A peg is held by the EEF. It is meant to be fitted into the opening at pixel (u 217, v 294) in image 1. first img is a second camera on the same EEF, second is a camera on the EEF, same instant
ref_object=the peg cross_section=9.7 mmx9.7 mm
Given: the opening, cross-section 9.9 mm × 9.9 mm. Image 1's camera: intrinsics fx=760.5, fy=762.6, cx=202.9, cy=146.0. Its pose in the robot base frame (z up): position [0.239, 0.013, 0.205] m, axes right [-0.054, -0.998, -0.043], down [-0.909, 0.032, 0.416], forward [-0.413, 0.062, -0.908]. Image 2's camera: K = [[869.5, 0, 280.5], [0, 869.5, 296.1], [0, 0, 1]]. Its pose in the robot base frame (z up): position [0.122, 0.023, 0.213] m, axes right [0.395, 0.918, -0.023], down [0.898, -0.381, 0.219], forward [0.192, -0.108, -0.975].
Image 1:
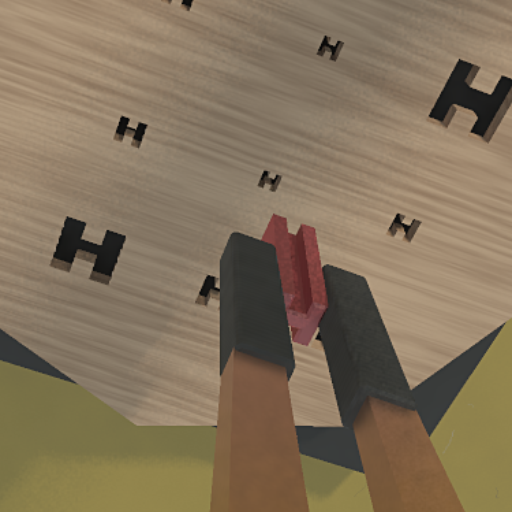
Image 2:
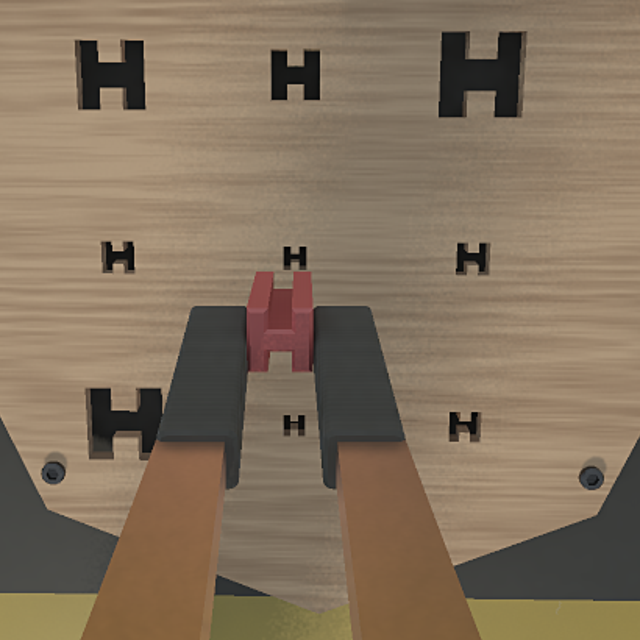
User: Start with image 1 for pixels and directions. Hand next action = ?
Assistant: Move the peg 16.5 mm to the left and 35.6 mm further from the camera. Then push it straight in.
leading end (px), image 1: [285, 237]
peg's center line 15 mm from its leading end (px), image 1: [289, 277]
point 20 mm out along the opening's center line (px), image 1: [215, 342]
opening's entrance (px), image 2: [295, 74]
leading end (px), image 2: [283, 297]
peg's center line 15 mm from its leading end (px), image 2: [281, 318]
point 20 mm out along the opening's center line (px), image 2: [294, 71]
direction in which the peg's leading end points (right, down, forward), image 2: [0.02, -0.22, 0.98]
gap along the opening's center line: 29.0 mm
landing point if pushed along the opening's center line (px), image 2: [286, 267]
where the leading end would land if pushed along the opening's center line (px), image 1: [279, 177]
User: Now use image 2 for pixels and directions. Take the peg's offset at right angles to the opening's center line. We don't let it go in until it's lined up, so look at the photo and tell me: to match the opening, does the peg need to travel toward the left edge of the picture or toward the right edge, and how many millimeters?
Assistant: Toward the right edge, 1.7 mm
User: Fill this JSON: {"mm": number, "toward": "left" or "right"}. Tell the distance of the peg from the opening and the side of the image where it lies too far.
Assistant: {"mm": 1.7, "toward": "left"}
